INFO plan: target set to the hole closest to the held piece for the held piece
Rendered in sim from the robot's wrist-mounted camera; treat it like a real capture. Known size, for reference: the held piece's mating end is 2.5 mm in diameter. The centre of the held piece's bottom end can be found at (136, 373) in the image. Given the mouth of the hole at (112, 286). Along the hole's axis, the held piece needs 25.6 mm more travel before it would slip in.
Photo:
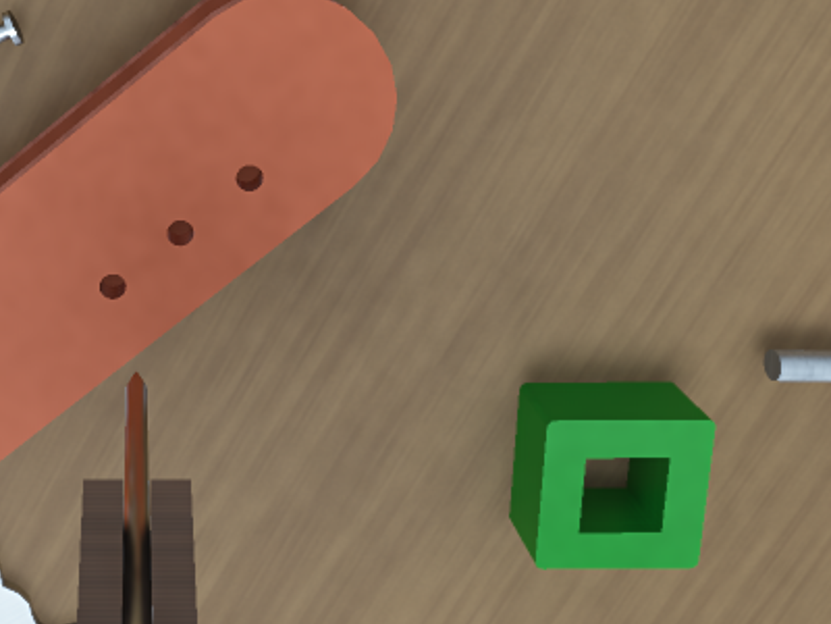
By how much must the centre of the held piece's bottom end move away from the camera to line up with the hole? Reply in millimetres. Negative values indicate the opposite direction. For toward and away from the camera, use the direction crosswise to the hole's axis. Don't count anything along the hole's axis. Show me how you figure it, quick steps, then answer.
Tip at (136, 373), hole at (112, 286)
Gap along the axis ≈ 25.6 mm
Pushed straight in, it lands at (136, 291)
Its miss has a component of 4.6 px away from the camera
Scale that way ≈ 6.67 px/mm
Offset = 4.6 / 6.67 = 0.7 mm
So: -0.7
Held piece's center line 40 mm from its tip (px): (137, 610)
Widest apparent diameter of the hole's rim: 27 px
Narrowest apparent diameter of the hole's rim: 25 px
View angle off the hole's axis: 22°
